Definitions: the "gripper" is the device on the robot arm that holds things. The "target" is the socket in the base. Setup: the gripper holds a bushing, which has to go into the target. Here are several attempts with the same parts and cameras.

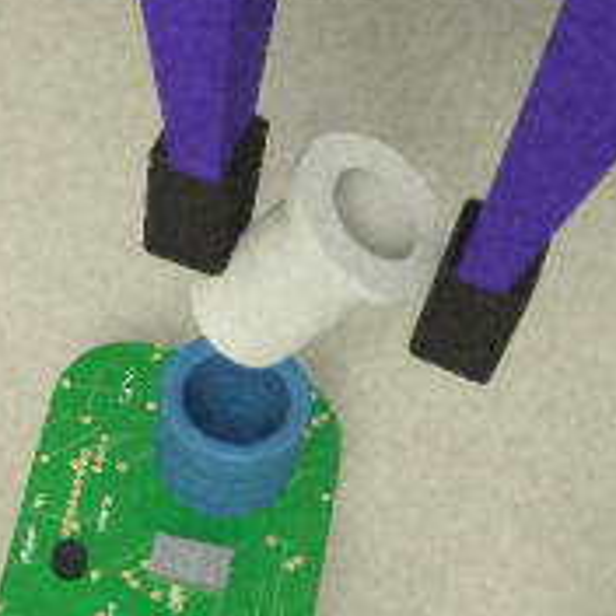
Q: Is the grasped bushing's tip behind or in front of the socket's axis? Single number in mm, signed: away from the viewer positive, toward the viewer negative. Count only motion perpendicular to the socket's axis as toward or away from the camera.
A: -4

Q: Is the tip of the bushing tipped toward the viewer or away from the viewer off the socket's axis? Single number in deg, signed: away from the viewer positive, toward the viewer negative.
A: 1

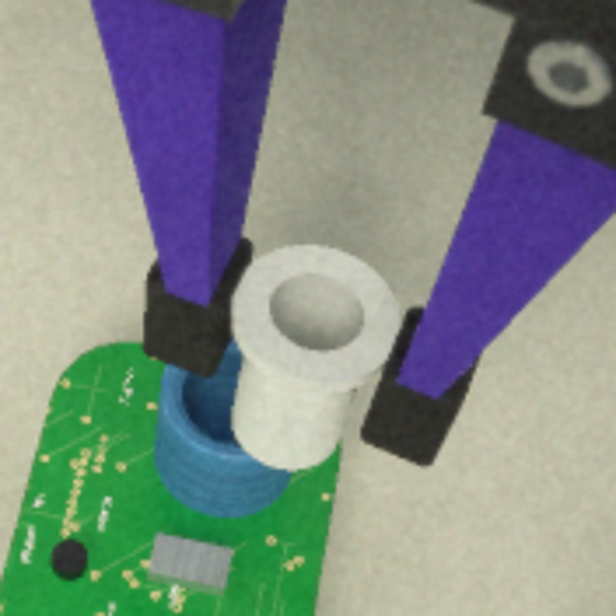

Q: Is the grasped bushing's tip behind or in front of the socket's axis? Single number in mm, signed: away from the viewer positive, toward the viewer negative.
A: -4

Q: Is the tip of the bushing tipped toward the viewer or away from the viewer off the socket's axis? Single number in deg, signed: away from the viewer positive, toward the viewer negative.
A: 0

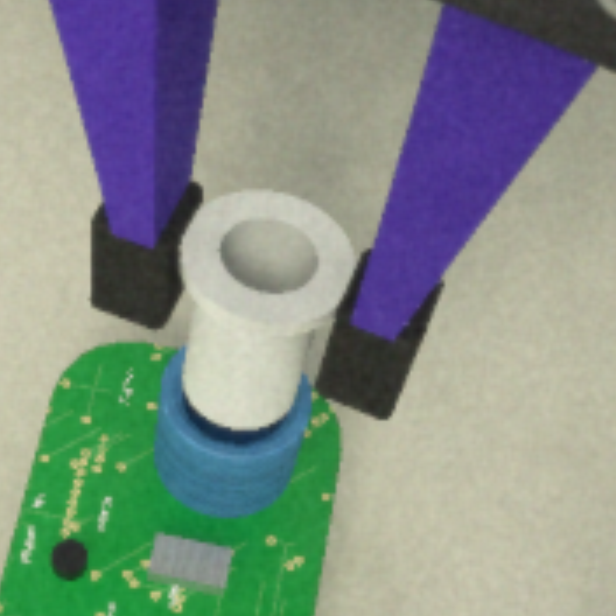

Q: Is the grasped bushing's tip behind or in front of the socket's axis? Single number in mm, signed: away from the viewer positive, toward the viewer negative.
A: -4

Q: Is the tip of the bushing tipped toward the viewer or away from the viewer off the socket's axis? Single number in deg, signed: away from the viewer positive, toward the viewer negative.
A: -2

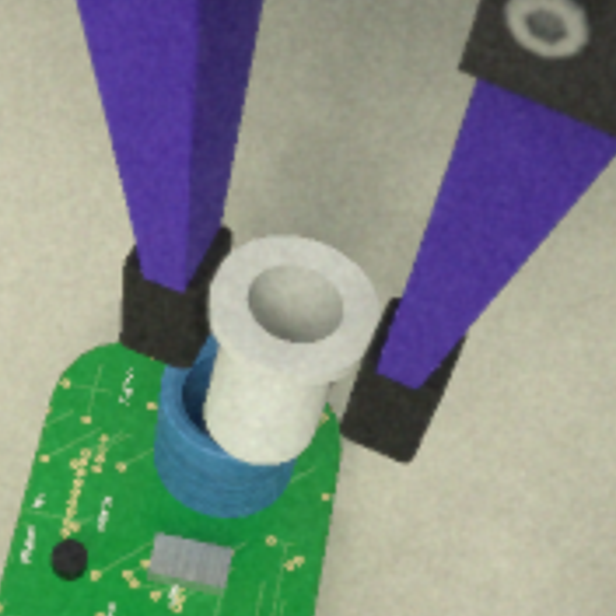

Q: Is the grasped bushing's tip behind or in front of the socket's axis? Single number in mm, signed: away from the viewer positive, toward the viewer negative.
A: -5

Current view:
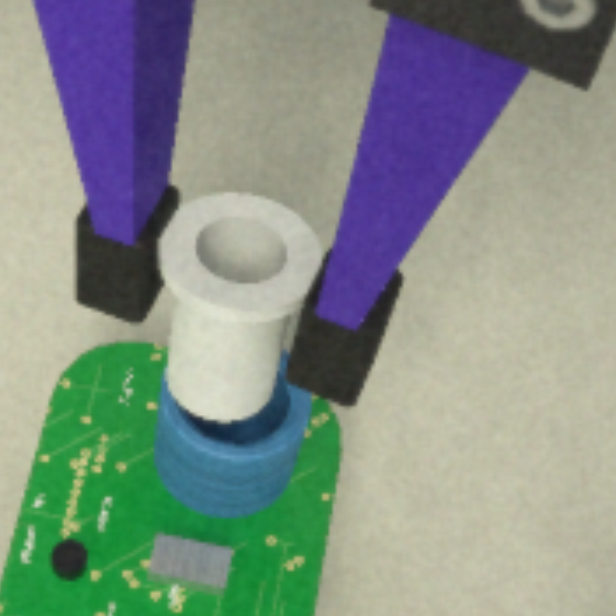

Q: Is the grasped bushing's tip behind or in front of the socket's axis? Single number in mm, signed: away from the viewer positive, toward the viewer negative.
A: 1

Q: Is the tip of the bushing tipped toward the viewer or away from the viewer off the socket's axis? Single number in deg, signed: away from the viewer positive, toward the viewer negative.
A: -6

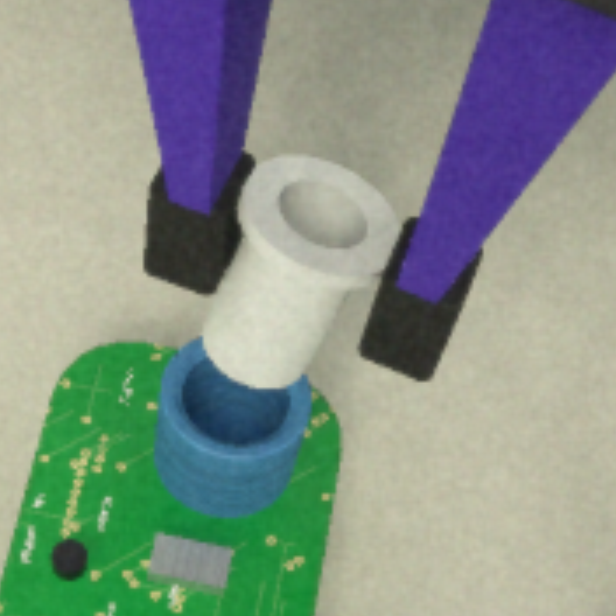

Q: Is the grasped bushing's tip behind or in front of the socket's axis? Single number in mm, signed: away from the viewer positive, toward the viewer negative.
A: 3

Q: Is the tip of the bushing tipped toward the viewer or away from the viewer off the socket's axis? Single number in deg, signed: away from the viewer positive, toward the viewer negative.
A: -8

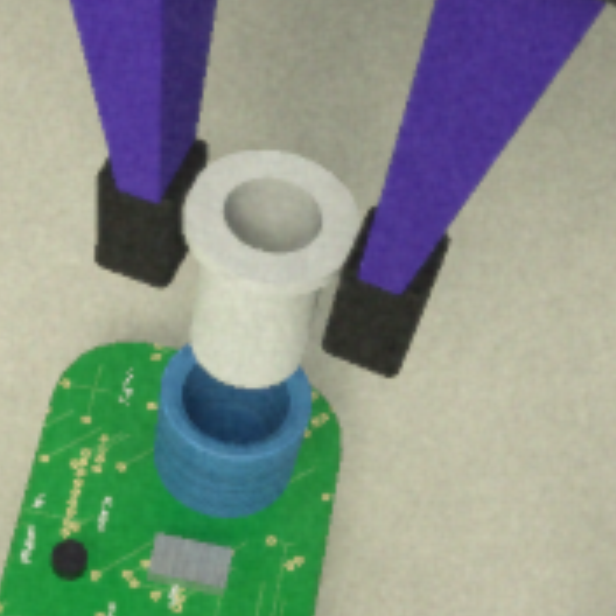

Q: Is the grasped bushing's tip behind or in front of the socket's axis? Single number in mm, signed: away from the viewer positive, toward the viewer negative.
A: 0

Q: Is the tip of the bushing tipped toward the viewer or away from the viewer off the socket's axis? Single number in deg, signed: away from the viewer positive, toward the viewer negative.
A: 0
